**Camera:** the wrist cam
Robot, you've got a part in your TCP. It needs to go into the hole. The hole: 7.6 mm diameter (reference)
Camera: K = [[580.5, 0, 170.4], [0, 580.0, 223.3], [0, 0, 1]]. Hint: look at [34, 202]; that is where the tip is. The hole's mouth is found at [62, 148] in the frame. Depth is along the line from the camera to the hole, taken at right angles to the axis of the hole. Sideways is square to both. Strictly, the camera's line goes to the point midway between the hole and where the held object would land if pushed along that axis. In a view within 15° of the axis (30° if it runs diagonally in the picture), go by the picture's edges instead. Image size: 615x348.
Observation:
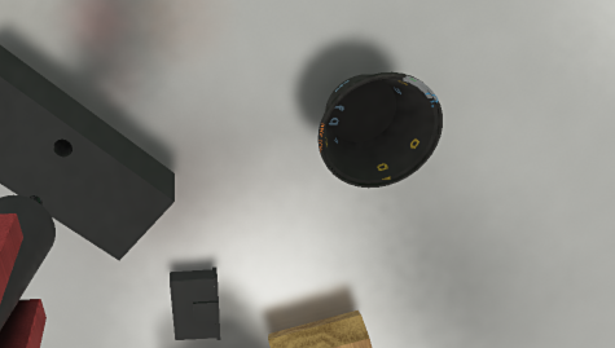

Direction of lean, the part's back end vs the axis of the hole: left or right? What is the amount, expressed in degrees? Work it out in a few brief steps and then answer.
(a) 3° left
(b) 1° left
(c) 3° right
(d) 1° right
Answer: Tip at [34, 202]
10 mm back along its center line: [28, 213]
If it were straight, that would be at [28, 216]
The difference has a component of 1.8 px left
At about 2.98 px/mm, that's 1.8 / 2.98 = 0.6 mm
Its back end leans asin(0.6 / 10) = 3° that way, so its tip points right
=> a
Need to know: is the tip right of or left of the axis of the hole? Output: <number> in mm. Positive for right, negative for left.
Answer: -1.7
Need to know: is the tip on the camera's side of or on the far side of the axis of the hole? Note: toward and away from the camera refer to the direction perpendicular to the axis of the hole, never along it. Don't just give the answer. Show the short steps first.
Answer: Tip at [34, 202], hole at [62, 148]
Gap along the axis ≈ 29.1 mm
Pushed straight in, it lands at [49, 168]
Its miss has a component of 23.4 px away from the camera
Scale that way ≈ 2.23 px/mm
Offset = 23.4 / 2.23 = 10.5 mm
=> far side
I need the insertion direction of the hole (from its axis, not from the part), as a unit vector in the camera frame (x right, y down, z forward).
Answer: [0.01, -0.51, 0.86]
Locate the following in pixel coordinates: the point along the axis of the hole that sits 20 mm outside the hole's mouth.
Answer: [53, 170]
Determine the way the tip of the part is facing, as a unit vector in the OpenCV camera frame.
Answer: [0.02, -0.41, 0.91]
